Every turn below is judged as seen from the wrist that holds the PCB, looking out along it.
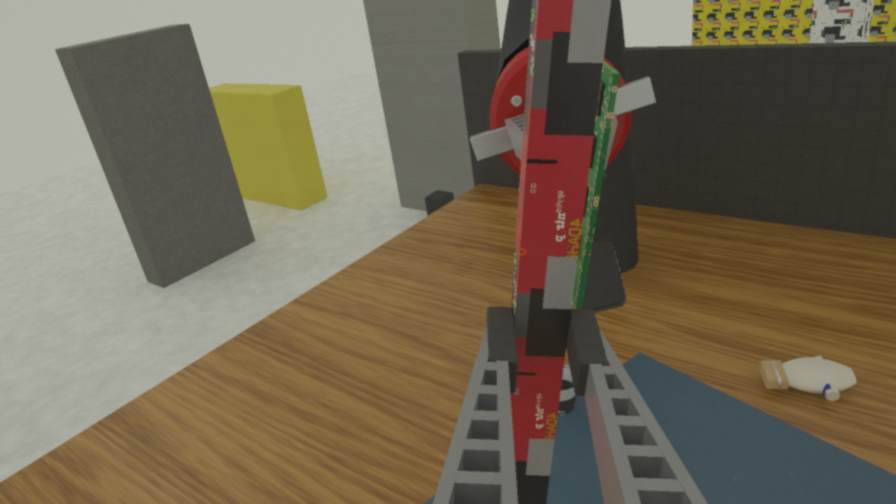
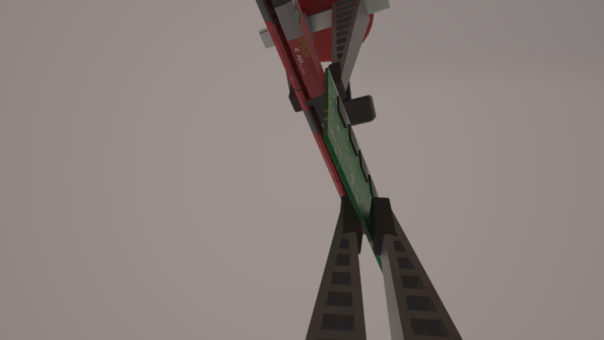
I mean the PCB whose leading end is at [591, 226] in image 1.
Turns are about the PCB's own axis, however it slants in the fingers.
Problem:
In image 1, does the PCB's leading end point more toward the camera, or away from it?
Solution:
toward
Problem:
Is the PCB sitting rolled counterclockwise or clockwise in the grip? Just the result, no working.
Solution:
counterclockwise
